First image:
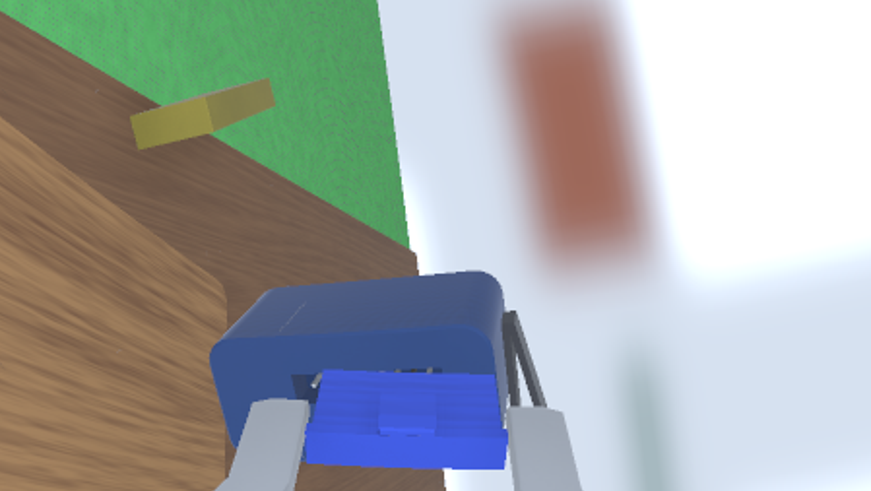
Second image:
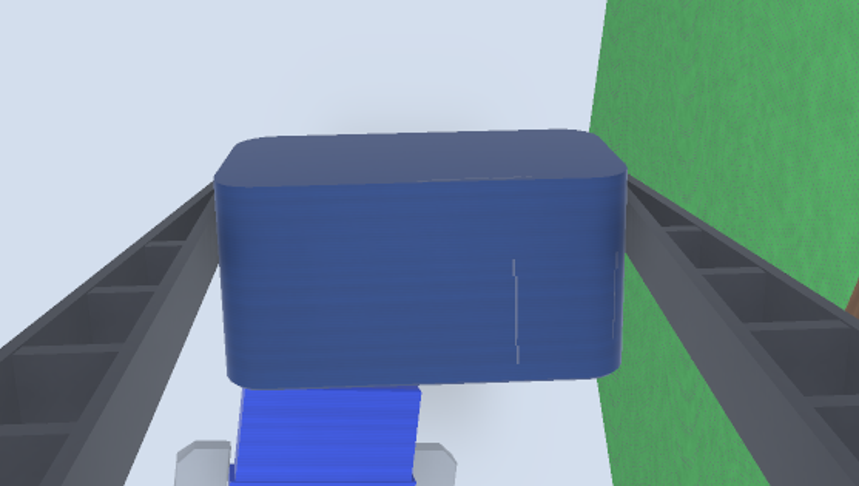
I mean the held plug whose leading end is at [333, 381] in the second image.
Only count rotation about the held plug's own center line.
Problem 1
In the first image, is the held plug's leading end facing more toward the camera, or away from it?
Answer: Away
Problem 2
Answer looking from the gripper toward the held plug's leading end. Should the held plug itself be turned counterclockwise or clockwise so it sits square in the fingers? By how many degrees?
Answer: 0°
